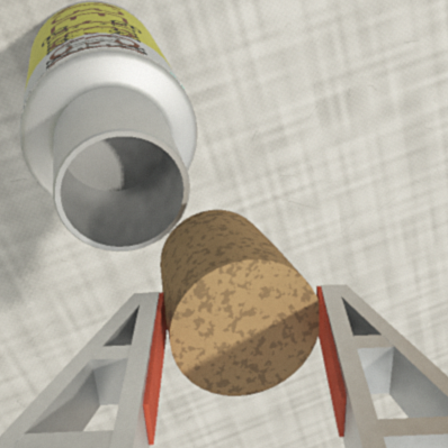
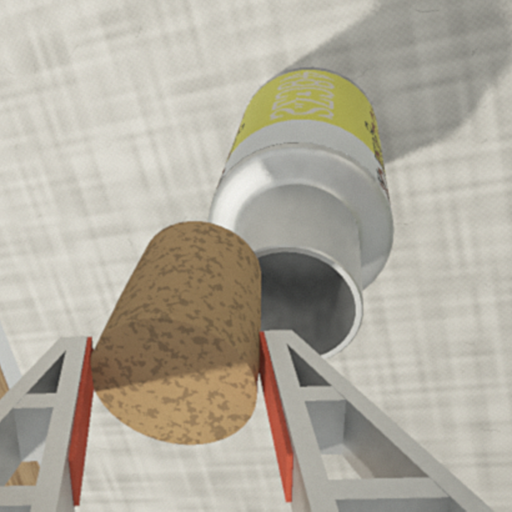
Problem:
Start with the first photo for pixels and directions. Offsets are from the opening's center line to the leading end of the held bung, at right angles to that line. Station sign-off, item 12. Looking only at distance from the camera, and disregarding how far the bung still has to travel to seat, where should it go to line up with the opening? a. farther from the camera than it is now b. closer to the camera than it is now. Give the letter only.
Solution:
b

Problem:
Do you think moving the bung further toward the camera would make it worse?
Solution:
No

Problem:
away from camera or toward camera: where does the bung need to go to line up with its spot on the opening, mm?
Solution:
toward camera, 16 mm

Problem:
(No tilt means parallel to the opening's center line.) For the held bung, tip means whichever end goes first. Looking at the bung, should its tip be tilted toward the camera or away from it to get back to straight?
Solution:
toward

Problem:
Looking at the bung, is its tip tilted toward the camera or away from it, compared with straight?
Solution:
away

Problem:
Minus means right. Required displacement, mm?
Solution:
14 mm

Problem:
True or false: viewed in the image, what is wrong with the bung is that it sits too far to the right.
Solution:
True

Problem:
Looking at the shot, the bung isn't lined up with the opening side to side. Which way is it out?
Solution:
Right
